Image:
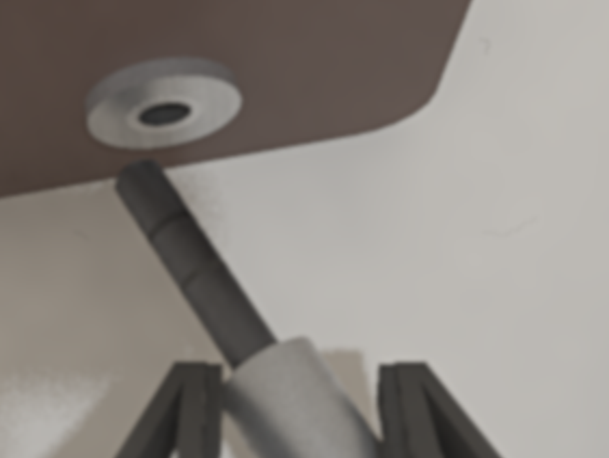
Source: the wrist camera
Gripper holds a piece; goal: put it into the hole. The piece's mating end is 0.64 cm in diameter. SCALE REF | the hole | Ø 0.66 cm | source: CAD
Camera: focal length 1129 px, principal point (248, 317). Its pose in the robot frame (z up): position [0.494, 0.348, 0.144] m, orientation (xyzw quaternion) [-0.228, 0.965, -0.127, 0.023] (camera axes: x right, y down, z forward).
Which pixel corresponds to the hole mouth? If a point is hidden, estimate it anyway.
(164, 114)
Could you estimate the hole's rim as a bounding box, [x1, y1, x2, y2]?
[137, 101, 192, 126]
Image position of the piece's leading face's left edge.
(117, 180)
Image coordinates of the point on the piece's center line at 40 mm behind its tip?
(313, 444)
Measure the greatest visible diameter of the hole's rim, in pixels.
56 px
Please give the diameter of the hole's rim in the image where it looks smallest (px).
24 px
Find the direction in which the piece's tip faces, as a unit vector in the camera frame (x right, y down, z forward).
[-0.52, -0.78, 0.35]
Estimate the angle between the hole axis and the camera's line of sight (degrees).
64.8°
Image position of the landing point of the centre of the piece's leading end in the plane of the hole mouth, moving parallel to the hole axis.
(127, 139)
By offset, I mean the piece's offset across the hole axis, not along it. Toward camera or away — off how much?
5 mm away from the camera.
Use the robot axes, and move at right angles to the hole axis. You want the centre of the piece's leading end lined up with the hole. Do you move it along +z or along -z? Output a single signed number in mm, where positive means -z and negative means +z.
-5
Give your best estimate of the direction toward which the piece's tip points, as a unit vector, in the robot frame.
[0.84, -0.52, -0.14]
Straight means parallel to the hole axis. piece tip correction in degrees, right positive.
20.4
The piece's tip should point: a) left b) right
b
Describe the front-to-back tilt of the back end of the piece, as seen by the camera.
Leaning toward the camera
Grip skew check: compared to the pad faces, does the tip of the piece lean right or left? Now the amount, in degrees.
Left, 31.4°
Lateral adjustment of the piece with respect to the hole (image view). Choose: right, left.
Right
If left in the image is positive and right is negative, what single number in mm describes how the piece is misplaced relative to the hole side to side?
+5 mm
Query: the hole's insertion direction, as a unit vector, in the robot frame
[0.61, -0.79, 0.00]
